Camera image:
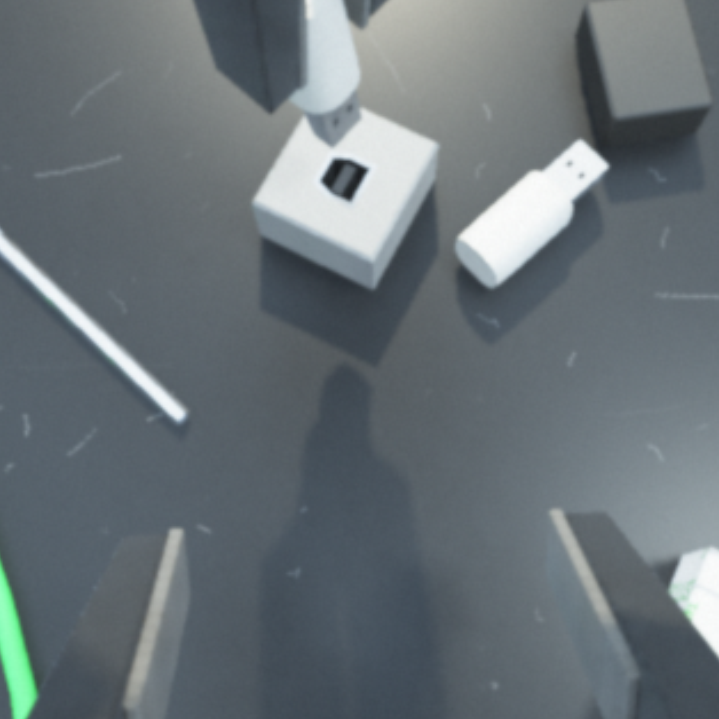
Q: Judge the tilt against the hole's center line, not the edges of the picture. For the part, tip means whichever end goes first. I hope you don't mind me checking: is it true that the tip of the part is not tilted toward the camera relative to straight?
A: No
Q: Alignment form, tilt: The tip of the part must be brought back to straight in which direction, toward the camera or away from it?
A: The tip must be brought back 6° away from the camera.
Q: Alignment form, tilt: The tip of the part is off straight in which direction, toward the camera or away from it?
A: The tip is off straight by 6° toward the camera.
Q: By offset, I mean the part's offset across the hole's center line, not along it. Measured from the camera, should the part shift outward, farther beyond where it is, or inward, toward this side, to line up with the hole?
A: Inward
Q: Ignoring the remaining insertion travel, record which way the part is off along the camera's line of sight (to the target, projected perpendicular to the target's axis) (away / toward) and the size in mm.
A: Away, 0.9 mm
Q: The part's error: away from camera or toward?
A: Away from the camera.
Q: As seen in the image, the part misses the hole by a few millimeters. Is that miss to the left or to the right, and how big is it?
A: To the left, 1.1 mm
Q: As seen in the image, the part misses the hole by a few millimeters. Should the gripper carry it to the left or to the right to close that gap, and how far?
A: To the right, 1.1 mm
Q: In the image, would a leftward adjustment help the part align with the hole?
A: No
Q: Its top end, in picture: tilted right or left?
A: left
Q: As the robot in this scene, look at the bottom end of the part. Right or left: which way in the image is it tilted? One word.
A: right
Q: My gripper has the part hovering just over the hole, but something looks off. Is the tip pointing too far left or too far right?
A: Too far right.
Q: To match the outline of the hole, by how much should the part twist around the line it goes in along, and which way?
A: Anticlockwise, 14°.
